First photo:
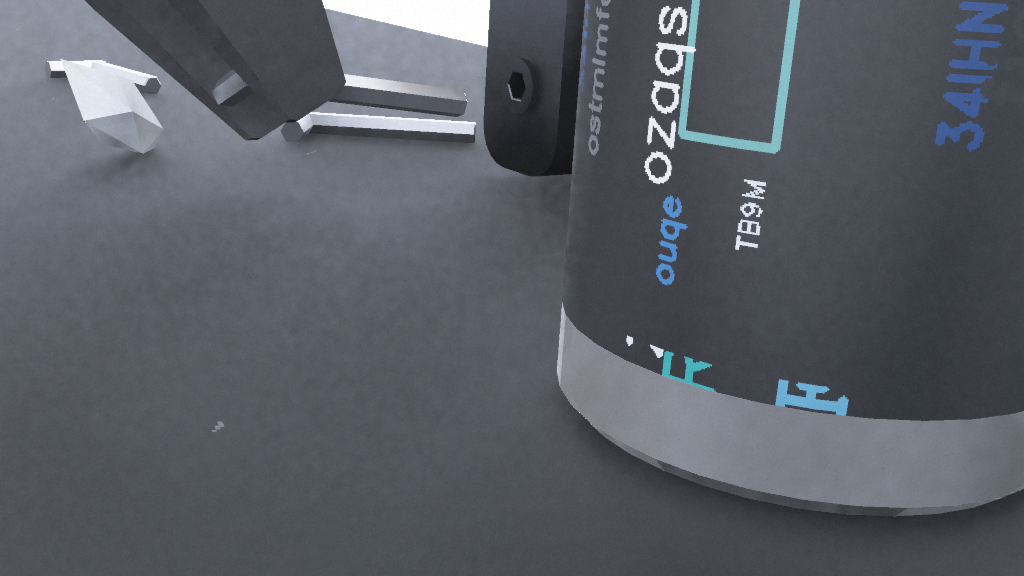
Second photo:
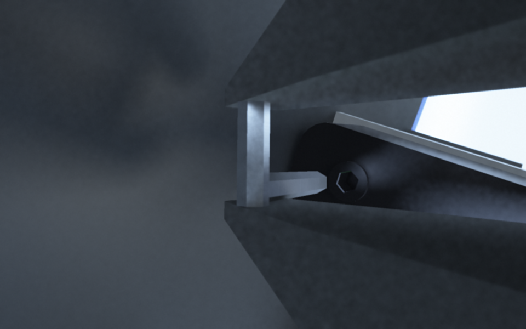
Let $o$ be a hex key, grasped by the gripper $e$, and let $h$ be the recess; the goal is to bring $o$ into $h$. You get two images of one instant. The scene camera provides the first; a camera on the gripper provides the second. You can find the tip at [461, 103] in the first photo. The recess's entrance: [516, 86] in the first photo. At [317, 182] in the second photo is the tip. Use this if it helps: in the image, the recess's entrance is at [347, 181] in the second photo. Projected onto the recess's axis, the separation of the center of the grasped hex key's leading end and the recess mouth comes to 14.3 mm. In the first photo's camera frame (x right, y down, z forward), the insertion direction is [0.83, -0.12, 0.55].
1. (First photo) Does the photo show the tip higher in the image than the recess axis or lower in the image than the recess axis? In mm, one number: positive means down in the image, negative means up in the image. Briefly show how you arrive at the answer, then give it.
Tip at [461, 103], recess at [516, 86]
Gap along the axis ≈ 14.3 mm
Pushed straight in, it lands at [516, 102]
Its miss has a component of 16.2 px down in the image
Scale that way ≈ 4.57 px/mm
Offset = 16.2 / 4.57 = 3.5 mm
So: 3.5
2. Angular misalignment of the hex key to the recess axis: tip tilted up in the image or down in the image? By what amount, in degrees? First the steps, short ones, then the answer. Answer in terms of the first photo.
Tip at [461, 103]
30 mm back along its center line: [329, 87]
If it were straight, that would be at [333, 107]
The difference has a component of 20.6 px up in the image
At about 5.07 px/mm, that's 20.6 / 5.07 = 4.1 mm
Its back end leans asin(4.1 / 30) = 8° that way, so its tip points down in the image
So: Down, 8 degrees
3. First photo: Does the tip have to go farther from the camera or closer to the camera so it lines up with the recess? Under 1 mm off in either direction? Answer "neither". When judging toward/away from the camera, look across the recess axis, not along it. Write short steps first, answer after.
The first photo: tip at [461, 103], recess at [516, 86]
The second photo: tip at [317, 182], recess at [347, 181]
Let g be the gap along the axis, d the offset away from the first photo's camera, and s the offset downward in the first photo
s ≈ 3.5 mm
In the first photo it looks 11.9 mm out along the axis: 0.82 g + 0.57 d - 0.01 s = 11.9
In the second photo it looks -1.7 mm across the axis (down is positive): -0.91 d - 0.41 s = -1.7
Solving: g = 14.4 mm, d = 0.3 mm
So: neither
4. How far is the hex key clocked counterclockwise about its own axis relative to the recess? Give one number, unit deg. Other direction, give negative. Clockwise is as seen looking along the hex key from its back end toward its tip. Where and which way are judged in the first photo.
19
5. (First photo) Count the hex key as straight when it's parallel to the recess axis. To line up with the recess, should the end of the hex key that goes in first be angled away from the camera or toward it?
away
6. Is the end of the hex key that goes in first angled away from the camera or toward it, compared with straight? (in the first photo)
toward
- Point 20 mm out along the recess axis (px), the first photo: [438, 87]
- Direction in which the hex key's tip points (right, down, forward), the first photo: [0.86, 0.03, 0.51]
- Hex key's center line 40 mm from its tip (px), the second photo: [265, 187]
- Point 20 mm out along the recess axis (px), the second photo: [320, 187]
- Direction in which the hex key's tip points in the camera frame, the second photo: [0.37, 0.01, 0.93]
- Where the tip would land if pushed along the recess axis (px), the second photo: [336, 178]
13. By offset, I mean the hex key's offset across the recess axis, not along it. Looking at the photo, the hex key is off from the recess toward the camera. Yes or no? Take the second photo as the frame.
No
